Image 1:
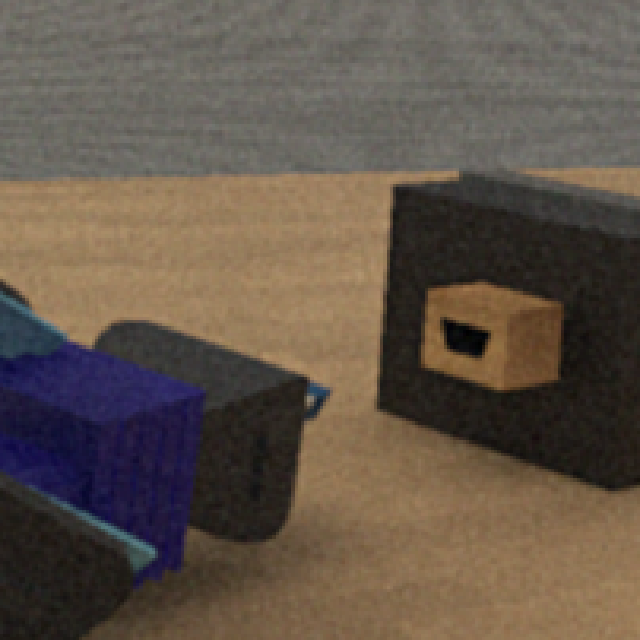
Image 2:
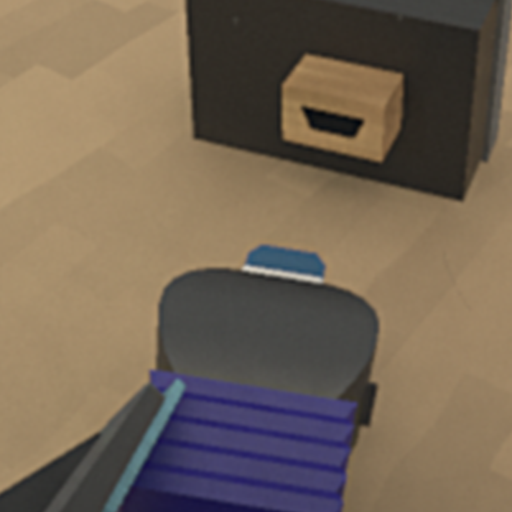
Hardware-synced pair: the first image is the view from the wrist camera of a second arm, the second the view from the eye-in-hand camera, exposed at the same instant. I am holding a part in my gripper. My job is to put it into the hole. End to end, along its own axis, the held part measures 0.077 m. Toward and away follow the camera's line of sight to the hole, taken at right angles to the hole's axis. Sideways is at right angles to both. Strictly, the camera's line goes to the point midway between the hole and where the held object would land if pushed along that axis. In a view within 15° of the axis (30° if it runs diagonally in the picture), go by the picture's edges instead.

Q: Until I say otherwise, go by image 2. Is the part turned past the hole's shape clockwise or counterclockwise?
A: clockwise
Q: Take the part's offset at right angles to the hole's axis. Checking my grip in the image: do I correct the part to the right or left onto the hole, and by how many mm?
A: Left, 5.2 mm
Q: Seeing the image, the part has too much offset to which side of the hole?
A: The right
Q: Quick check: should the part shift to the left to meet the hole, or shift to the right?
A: It should shift to the left.
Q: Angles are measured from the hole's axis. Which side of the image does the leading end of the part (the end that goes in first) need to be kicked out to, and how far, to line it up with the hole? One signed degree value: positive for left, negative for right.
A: -13°
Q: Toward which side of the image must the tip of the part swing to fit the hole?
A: Right
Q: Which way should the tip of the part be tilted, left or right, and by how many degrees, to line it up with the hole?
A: Right, 13 degrees
